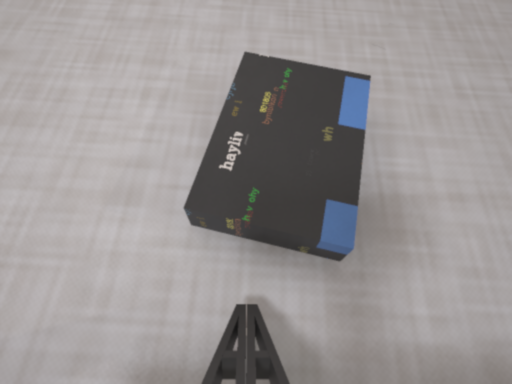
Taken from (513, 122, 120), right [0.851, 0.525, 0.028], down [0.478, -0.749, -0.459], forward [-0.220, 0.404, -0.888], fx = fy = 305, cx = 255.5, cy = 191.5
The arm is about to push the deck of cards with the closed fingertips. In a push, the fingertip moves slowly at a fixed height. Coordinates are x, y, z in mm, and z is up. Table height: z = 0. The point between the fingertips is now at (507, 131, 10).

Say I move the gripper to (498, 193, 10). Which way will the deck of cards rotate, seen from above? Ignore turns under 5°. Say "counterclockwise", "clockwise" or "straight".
counterclockwise

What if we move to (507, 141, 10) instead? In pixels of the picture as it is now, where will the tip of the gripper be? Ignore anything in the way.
(261, 287)
